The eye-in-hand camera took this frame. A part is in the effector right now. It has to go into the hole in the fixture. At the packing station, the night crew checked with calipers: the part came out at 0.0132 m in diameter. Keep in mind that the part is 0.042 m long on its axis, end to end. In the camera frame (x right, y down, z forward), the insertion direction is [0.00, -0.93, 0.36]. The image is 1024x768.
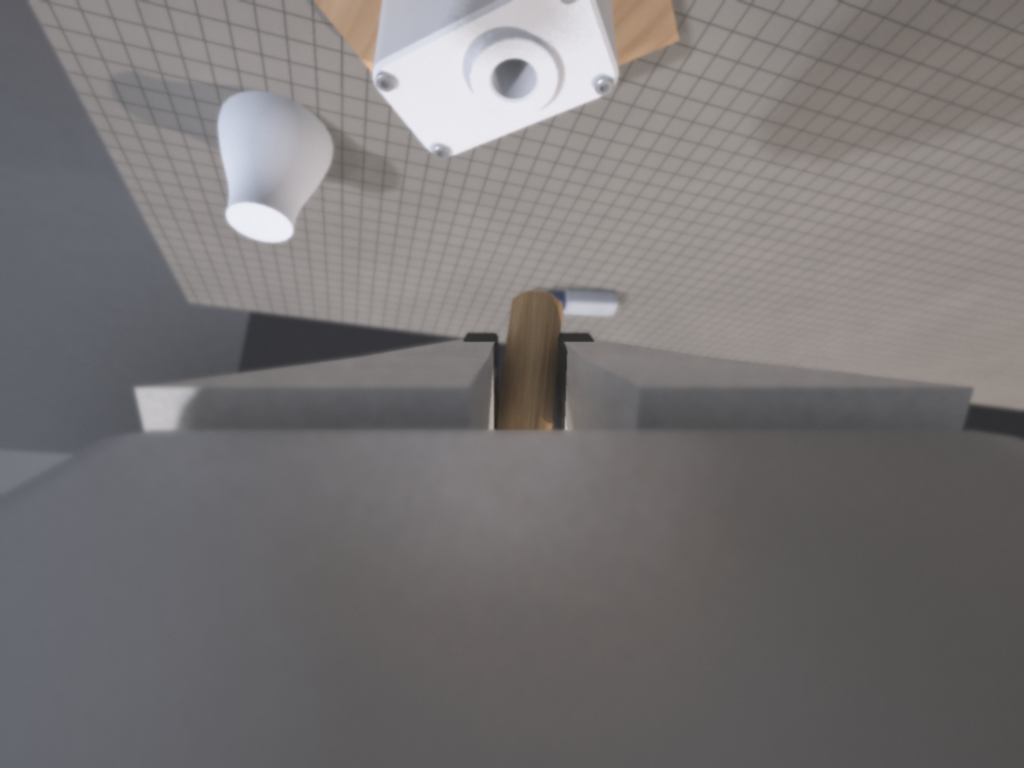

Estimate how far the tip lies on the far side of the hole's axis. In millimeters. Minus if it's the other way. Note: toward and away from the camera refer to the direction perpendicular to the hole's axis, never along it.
-5.0
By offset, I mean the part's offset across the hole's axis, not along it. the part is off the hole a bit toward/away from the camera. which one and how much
toward, 5.0 mm
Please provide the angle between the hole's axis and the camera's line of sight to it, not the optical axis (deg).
39
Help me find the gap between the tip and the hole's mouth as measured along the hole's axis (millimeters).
83.4
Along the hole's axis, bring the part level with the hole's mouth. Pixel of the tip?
(533, 66)
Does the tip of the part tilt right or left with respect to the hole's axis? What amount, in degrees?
7 degrees right
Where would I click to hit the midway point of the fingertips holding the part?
(527, 372)
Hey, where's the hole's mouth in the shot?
(514, 81)
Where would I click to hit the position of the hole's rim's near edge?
(513, 60)
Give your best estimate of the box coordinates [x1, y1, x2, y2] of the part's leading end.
[520, 289, 555, 308]
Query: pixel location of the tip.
(537, 299)
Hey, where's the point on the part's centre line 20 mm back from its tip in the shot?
(529, 370)
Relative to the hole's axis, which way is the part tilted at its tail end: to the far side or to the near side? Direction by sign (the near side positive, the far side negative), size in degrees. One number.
1
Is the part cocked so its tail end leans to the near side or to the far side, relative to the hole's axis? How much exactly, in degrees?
1 degree to the near side
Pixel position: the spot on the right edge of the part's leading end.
(555, 300)
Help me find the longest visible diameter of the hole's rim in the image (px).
45
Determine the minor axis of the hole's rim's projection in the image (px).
40
